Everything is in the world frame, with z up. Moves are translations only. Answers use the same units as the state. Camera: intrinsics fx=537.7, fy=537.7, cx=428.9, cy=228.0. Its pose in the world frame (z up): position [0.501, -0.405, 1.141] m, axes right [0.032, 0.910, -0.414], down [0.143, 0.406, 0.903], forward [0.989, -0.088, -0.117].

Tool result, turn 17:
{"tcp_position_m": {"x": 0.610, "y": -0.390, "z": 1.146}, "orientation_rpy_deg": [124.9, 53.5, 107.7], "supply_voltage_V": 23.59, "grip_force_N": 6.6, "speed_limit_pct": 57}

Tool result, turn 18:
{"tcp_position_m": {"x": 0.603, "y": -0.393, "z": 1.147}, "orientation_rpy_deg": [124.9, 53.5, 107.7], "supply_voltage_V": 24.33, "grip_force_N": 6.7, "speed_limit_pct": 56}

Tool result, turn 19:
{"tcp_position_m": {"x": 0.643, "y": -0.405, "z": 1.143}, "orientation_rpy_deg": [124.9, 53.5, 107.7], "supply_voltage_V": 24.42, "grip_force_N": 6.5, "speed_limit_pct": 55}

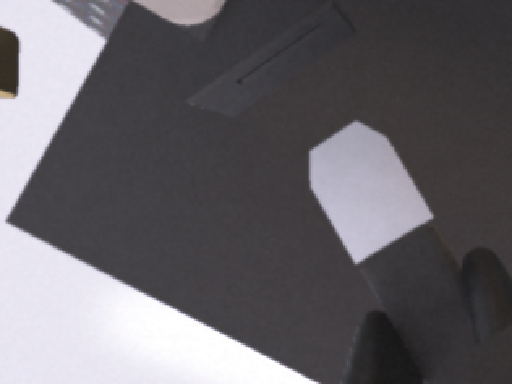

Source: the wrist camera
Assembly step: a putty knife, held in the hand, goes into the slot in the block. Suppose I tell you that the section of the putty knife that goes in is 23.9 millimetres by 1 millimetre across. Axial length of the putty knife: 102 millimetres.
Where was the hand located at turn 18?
{"x": 0.603, "y": -0.393, "z": 1.147}

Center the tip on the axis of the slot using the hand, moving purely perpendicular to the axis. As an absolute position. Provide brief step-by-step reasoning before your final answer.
Now at {"x": 0.643, "y": -0.405, "z": 1.143}
Move by {"x": -0.006, "y": 0.000, "z": 0.001}
x: 0.643 - 0.006 = 0.637
y: -0.405 + 0.000 = -0.405
z: 1.143 + 0.001 = 1.144
Answer: {"x": 0.637, "y": -0.405, "z": 1.144}

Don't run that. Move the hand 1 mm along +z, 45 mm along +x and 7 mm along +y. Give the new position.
{"x": 0.688, "y": -0.398, "z": 1.144}
